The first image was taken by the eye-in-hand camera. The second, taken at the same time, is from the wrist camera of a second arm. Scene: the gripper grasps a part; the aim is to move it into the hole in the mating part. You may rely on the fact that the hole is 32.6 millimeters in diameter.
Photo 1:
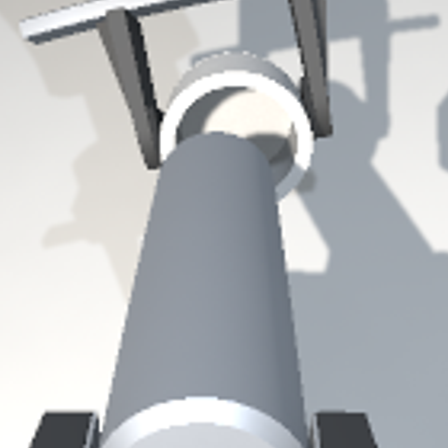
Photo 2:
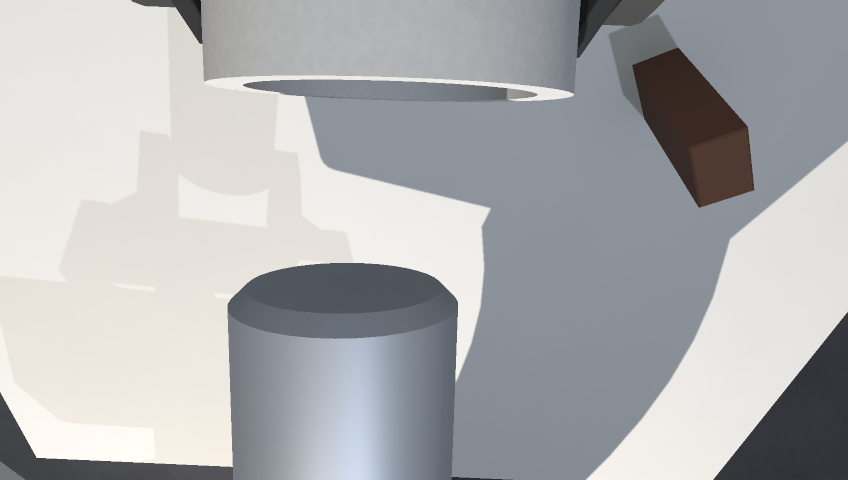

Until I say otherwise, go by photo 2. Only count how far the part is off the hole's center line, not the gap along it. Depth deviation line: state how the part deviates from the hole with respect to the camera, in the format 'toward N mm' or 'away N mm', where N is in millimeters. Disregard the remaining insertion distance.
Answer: away 2.2 mm
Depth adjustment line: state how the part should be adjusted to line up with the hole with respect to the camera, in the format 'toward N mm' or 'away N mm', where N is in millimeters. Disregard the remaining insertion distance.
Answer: toward 2.2 mm
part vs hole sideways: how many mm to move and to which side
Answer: 5.3 mm, right
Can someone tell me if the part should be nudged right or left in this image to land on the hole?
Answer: It should be nudged right.
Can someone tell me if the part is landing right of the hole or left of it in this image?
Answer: It's landing left of it.
